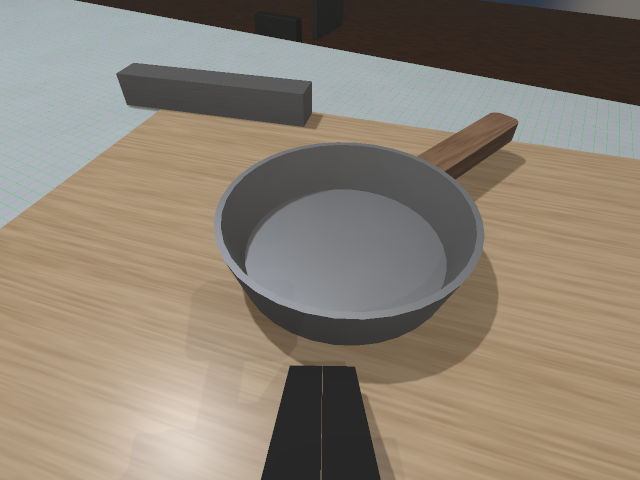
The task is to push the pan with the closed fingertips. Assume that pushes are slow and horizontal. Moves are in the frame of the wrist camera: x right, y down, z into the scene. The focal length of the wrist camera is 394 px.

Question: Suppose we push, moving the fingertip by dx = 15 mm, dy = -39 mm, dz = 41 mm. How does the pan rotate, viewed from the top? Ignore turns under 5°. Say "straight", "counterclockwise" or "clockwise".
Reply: straight

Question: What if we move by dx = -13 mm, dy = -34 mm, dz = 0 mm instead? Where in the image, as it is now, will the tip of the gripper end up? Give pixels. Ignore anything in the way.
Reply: (290, 305)

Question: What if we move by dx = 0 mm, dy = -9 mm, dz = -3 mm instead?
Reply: (322, 367)
